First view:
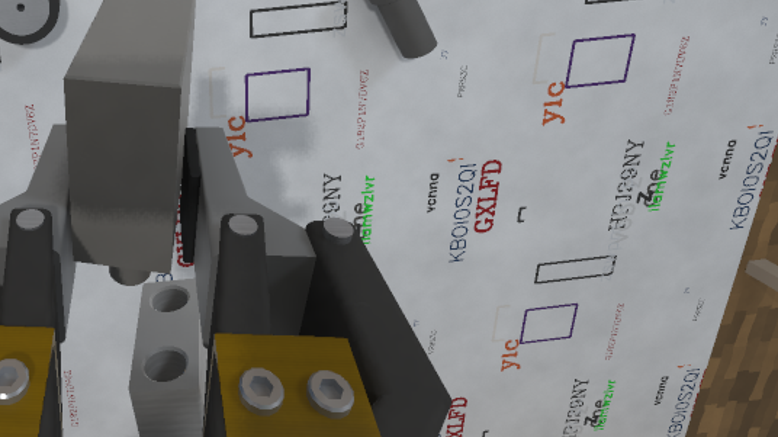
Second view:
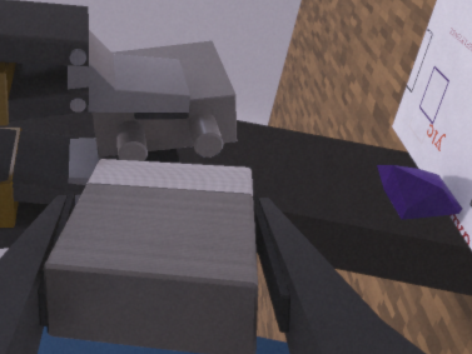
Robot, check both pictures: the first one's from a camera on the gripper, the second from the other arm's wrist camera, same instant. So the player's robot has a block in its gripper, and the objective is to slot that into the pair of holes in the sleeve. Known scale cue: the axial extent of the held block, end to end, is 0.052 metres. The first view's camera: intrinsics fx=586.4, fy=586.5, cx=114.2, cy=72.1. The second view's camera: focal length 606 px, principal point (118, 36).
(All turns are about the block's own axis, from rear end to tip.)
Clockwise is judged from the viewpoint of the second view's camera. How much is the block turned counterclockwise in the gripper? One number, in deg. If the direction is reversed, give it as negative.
7
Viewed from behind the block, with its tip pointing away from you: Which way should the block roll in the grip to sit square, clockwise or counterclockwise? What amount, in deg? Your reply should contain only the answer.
Counterclockwise, 7°
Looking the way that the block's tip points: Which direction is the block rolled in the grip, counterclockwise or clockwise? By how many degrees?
Clockwise, 7°
